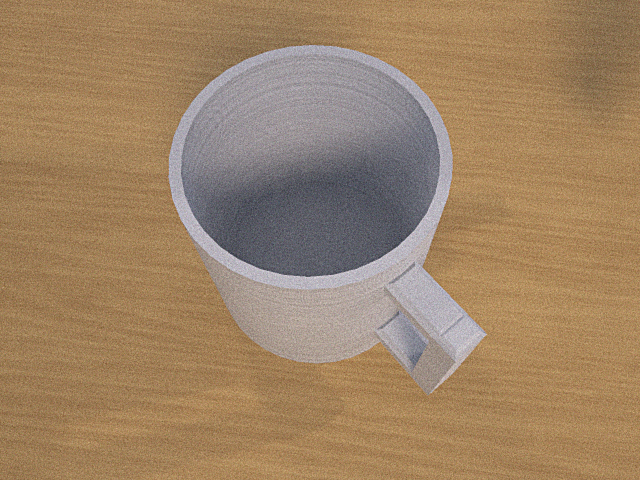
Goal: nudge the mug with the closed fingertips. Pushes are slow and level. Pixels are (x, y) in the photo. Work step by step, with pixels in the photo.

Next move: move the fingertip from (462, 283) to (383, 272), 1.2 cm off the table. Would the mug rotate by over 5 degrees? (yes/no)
Center of mass: (325, 240)
The line of the push goes through the center of mass.
That leaves almost no lever to turn it.
Answer: no
